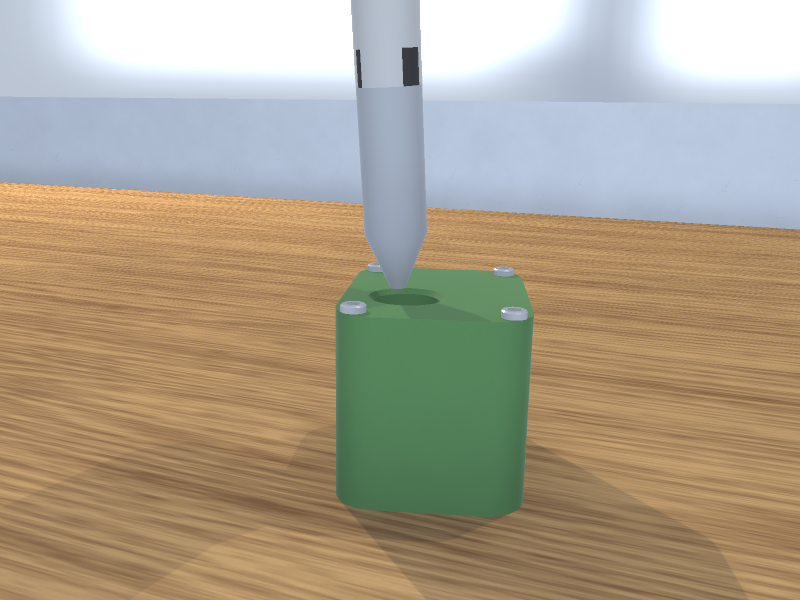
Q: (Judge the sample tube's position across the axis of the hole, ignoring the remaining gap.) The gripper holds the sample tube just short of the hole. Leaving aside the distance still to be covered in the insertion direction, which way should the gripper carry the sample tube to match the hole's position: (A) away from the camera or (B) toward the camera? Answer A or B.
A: B
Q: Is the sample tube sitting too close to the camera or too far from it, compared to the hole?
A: Too far
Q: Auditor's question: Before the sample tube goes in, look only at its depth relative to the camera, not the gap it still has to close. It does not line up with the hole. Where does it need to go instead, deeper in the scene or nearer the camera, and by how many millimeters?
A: Nearer the camera, 3 mm
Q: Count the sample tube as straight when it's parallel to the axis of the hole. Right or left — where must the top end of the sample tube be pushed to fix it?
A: It must be pushed to the right.
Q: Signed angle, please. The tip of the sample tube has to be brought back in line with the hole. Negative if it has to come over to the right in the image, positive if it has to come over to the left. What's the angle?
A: 3°
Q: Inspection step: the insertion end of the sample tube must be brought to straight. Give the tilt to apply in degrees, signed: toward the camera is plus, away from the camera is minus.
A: 5°
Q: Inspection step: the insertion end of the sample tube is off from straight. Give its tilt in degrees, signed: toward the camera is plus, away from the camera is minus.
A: -5°
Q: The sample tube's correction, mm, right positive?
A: 3 mm
